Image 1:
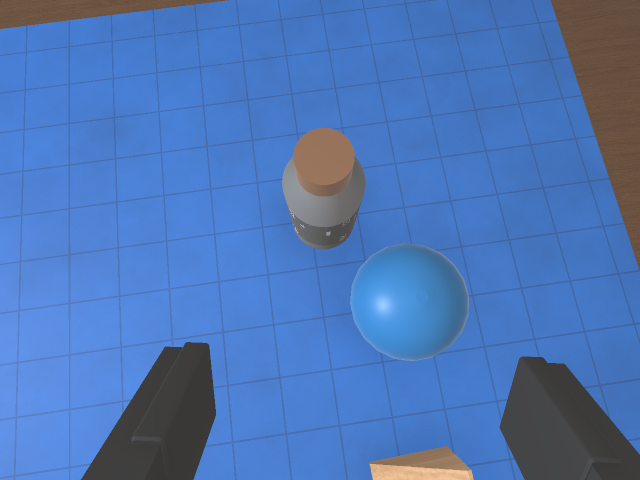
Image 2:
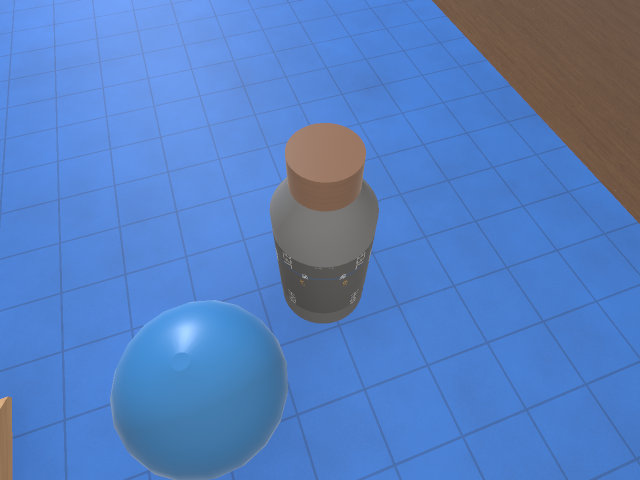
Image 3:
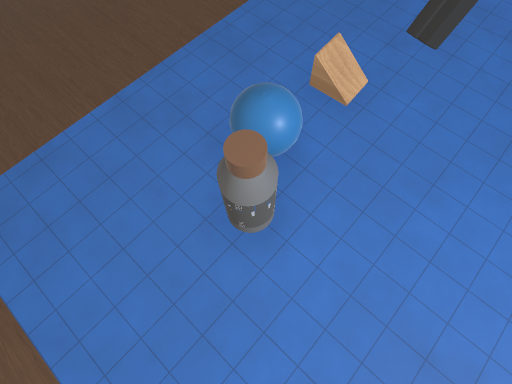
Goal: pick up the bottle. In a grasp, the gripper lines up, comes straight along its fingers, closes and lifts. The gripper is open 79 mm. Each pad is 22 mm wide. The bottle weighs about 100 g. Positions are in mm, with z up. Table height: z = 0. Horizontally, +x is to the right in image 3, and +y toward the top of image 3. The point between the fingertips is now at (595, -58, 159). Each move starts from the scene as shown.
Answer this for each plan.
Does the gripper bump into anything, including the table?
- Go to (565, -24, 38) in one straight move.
No
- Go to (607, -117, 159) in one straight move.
No
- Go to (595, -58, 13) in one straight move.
Yes
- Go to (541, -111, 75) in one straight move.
No
